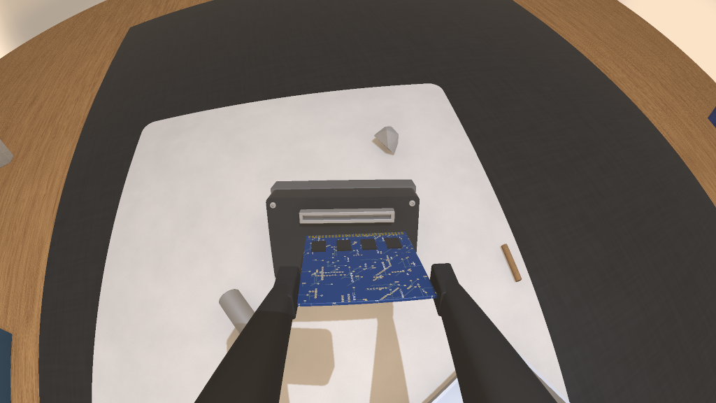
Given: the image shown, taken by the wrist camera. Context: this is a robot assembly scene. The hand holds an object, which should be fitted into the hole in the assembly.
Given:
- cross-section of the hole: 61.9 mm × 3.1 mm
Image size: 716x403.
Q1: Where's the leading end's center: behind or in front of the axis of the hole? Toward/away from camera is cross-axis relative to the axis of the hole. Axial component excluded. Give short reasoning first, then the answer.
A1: Leading end at [356, 235], hole at [346, 217]
Gap along the axis ≈ 33.4 mm
Pushed straight in, it lands at [355, 215]
Its miss has a component of 2.7 px toward the viewer
Scale that way ≈ 1.34 px/mm
Offset = 2.7 / 1.34 = 2.0 mm
So: in front

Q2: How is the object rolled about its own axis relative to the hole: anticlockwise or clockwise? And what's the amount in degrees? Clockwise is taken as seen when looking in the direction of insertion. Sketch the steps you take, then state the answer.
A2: Across its leading end, its midline runs from [308, 236] to [403, 232]
Matched to the hole, that would run from [308, 236] to [403, 232]
So it's rolled about 0°
So: 0°

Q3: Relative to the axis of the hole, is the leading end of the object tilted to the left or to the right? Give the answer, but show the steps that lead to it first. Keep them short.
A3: Leading end at [356, 235]
50 mm back along its center line: [364, 278]
If it were straight, that would be at [357, 278]
The difference has a component of 7.0 px to the right
At about 2.11 px/mm, that's 7.0 / 2.11 = 3.3 mm
Its back end leans asin(3.3 / 50) = 4° that way, so its leading end points to the left
So: left
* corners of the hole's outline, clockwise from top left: [302, 216], [391, 215], [390, 219], [303, 220]
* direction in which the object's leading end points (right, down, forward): [-0.08, -0.32, 0.94]
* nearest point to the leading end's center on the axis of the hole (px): [345, 237]
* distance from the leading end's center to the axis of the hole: 6.6 mm
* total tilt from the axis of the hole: 4°
